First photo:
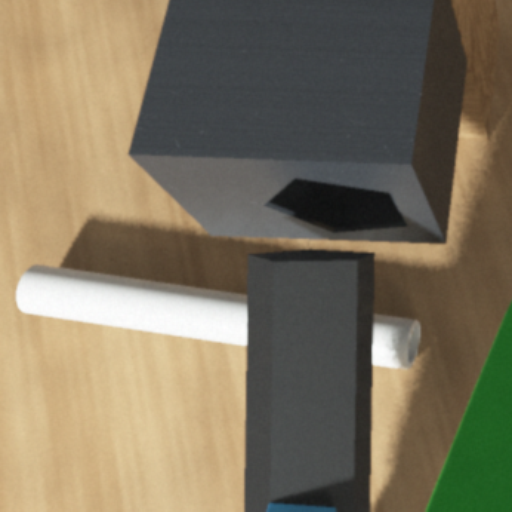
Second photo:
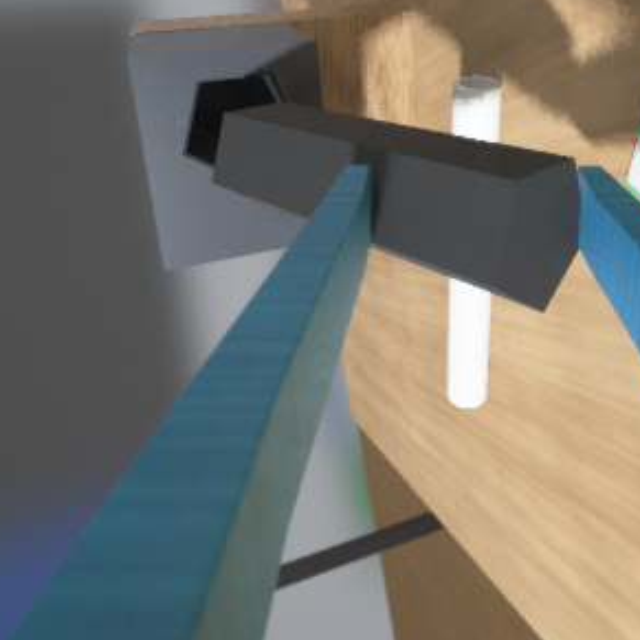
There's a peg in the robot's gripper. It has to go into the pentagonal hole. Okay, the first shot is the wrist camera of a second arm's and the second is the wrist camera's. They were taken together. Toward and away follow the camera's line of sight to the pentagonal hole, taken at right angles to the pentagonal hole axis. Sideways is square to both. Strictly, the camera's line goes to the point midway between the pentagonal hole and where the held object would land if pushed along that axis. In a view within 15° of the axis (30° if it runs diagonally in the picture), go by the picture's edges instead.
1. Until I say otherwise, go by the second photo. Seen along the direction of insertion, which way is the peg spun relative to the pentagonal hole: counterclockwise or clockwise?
It's spun clockwise.
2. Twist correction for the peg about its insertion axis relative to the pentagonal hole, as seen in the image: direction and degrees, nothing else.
counterclockwise 2.1°
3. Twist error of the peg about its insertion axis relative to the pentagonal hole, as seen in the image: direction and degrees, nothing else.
clockwise 2.1°
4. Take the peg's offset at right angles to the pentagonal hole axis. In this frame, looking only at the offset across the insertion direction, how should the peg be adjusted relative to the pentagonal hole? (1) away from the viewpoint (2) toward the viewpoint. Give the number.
2
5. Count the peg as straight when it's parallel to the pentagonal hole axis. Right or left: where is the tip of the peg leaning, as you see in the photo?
left
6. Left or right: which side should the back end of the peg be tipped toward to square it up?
Left
